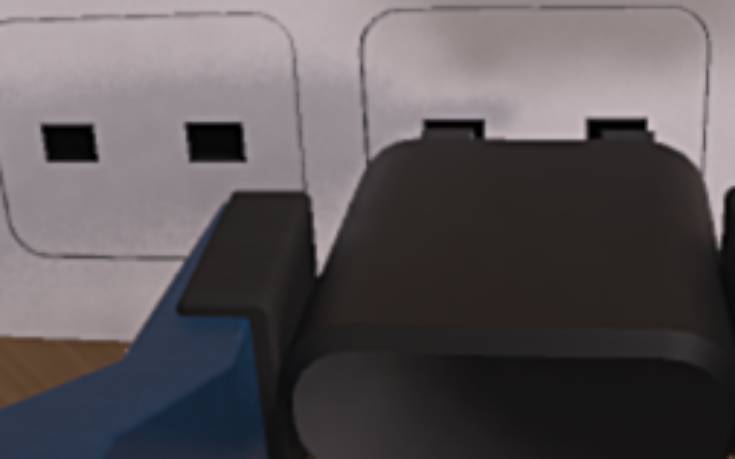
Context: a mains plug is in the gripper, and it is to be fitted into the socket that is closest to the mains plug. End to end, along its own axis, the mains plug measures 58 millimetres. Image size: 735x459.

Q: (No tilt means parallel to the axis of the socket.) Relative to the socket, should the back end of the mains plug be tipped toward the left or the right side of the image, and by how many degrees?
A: Toward the right side, 3 degrees

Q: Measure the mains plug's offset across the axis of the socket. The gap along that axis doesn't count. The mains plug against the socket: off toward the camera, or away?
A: toward the camera
